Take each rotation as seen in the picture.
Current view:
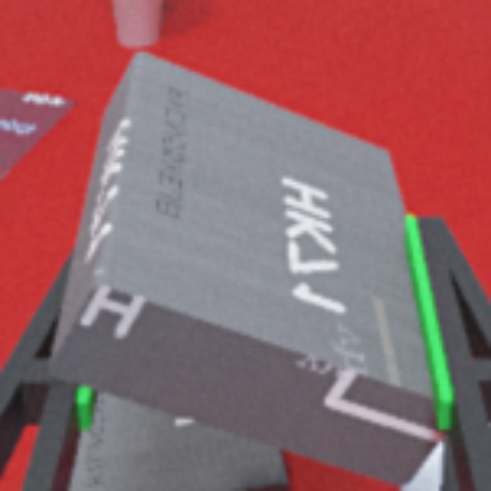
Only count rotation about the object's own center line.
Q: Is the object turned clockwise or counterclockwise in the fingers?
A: clockwise
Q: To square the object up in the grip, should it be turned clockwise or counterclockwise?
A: counterclockwise
